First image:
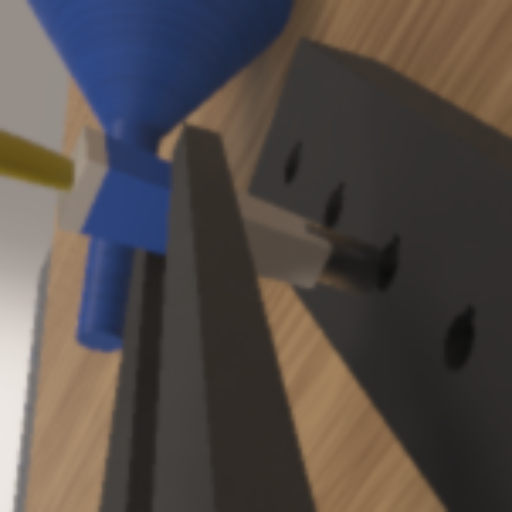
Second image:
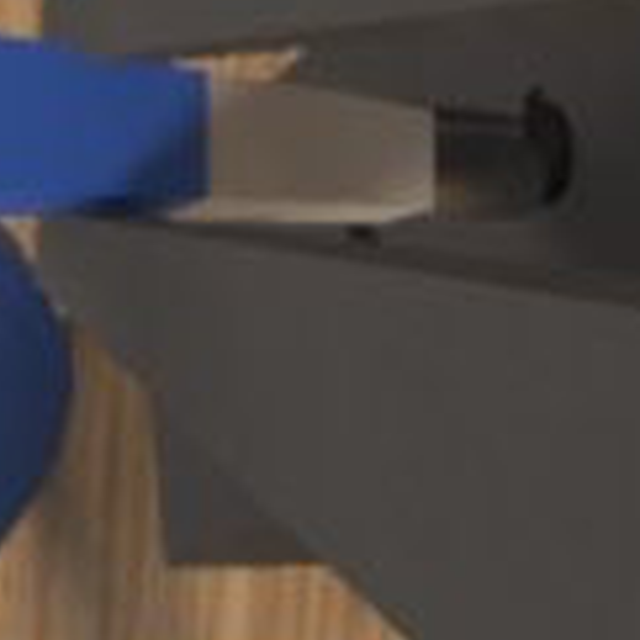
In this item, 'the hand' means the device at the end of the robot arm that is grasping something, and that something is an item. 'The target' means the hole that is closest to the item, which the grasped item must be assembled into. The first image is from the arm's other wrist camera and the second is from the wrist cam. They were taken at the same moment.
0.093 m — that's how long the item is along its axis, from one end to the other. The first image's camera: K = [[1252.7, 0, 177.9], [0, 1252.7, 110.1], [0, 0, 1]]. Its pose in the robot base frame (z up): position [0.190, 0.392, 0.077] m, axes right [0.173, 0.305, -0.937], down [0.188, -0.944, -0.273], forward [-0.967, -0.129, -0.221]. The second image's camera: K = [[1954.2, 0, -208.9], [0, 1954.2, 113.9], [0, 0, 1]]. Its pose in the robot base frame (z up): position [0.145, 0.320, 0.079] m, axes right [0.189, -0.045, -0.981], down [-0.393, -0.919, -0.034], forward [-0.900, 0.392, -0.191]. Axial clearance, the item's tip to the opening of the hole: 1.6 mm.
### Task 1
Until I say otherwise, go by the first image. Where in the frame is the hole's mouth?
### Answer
(386, 266)
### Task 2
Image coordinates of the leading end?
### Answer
(371, 275)
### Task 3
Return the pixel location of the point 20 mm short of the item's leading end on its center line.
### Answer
(224, 226)
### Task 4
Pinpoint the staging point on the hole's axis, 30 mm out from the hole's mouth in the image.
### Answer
(158, 203)
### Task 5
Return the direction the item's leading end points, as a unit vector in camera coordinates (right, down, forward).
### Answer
[0.92, 0.32, 0.24]
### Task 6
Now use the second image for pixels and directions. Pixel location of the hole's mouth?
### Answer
(543, 153)
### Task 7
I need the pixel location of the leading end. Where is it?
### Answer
(525, 178)
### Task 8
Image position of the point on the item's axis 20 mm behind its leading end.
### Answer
(204, 148)
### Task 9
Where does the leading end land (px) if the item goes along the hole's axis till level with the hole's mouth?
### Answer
(549, 179)
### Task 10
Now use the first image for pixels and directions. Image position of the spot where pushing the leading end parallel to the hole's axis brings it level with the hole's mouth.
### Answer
(382, 278)
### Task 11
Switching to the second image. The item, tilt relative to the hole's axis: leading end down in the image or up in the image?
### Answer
down
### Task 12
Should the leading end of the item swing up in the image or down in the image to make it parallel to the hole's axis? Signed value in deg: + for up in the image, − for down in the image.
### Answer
3
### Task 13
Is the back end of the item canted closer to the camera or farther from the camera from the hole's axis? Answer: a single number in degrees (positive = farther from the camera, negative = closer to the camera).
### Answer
1
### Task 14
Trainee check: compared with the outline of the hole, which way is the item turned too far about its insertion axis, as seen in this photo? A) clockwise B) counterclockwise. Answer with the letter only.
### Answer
A
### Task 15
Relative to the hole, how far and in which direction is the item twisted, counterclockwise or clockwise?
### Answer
It's twisted 10° clockwise.
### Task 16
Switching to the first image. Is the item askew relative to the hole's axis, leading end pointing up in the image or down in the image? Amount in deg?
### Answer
3° down
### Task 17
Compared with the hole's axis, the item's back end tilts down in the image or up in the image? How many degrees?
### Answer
3° up
